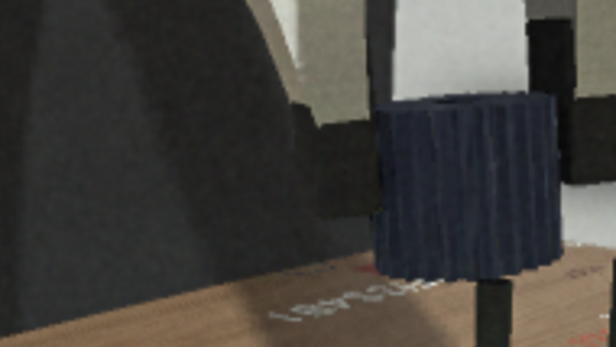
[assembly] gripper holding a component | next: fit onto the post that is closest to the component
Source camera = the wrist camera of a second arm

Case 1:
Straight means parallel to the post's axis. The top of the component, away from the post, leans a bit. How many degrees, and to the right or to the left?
5.9° to the left
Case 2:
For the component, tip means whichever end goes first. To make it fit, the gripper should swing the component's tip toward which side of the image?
Left
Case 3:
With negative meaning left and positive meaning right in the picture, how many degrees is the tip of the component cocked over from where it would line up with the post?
5.9°
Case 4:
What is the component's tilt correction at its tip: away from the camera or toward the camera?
The tip needs 2.3° toward the camera.
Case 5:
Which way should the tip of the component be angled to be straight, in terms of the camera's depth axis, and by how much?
Toward the camera, 2.3°
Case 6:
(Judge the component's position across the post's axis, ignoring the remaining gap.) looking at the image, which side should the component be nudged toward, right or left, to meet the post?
right
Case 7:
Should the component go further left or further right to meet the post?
right
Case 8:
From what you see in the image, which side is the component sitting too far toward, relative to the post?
The left
